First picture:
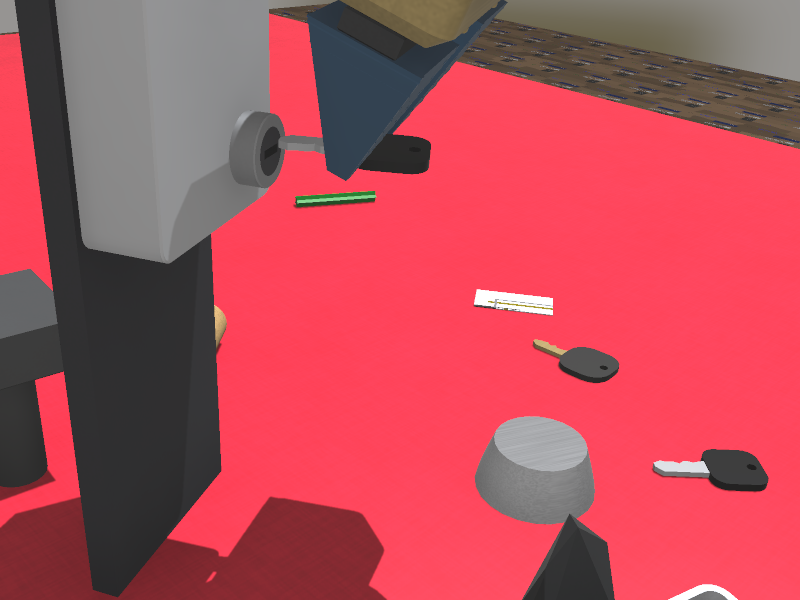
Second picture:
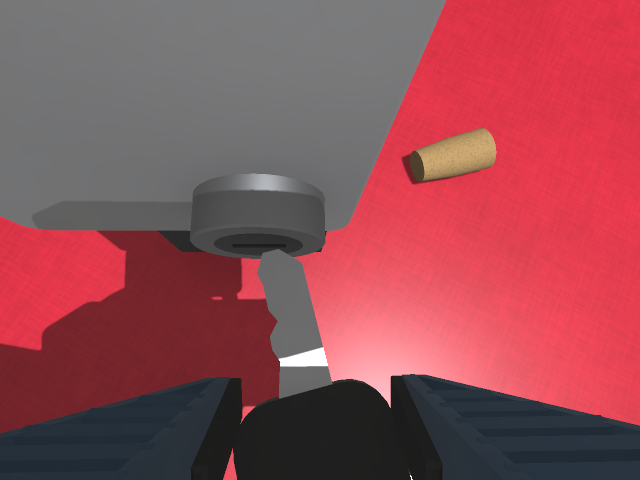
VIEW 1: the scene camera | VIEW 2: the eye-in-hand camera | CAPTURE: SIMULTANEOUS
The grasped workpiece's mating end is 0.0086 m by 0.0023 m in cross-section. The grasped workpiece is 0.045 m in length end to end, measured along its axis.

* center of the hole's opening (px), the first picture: (270, 151)
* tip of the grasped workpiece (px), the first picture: (279, 142)
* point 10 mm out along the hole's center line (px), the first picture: (302, 156)
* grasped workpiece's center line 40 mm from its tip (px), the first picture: (413, 154)
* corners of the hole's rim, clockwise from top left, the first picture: (264, 151), (277, 143), (277, 151), (264, 159)
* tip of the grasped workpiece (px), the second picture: (271, 252)
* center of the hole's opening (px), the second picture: (259, 245)
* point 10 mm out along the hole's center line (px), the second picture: (257, 306)
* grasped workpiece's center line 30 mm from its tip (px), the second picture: (318, 450)
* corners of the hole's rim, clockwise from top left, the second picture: (230, 243), (285, 243), (286, 247), (232, 247)
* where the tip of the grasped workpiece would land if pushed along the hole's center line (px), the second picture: (271, 241)
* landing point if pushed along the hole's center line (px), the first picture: (273, 141)
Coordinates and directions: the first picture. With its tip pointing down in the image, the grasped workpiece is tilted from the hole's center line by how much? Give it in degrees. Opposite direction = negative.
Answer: 3
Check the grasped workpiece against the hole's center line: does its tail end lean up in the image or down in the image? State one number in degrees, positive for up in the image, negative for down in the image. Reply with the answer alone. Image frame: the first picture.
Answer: 3
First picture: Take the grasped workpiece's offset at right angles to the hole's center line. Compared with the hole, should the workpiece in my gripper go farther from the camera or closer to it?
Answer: It should go closer to the camera.
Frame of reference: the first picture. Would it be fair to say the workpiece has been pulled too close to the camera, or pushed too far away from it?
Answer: pushed
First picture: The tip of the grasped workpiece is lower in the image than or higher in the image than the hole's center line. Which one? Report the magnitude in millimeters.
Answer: higher, 3.0 mm
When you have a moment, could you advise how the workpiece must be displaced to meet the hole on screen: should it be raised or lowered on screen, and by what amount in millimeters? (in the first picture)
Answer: Lowered, 3.0 mm
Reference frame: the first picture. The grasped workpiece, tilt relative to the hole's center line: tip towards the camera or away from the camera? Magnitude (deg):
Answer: towards, 13°
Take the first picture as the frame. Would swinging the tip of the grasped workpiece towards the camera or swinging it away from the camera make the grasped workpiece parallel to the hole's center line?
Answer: away
